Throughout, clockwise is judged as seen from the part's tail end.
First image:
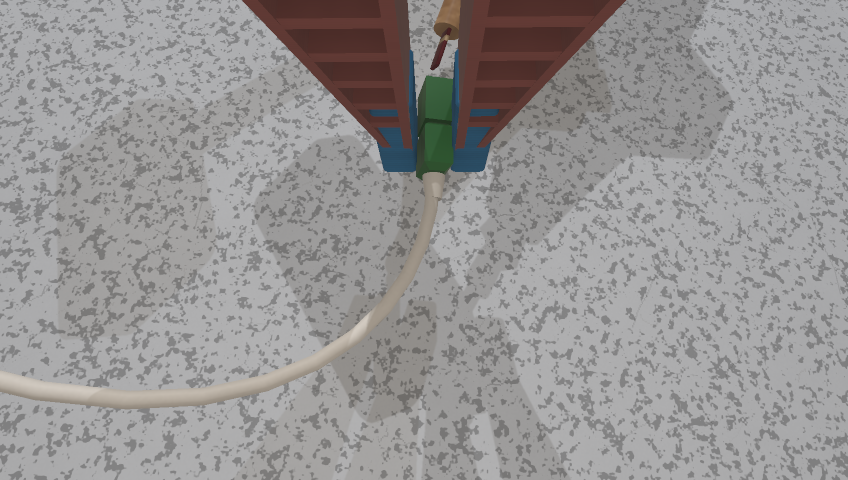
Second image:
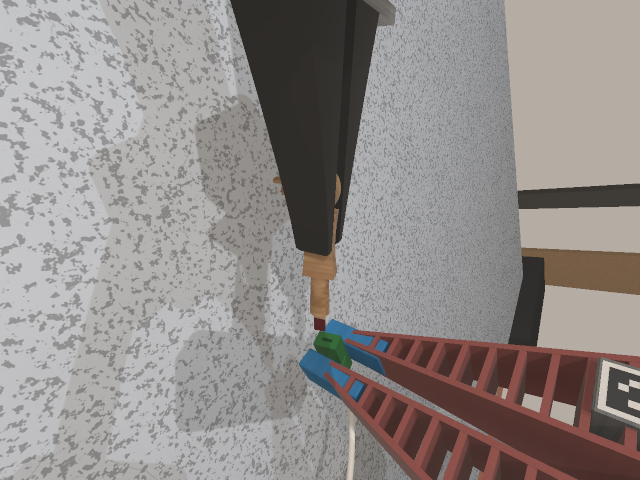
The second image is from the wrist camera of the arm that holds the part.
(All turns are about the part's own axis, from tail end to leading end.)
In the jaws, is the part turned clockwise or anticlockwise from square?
Anticlockwise
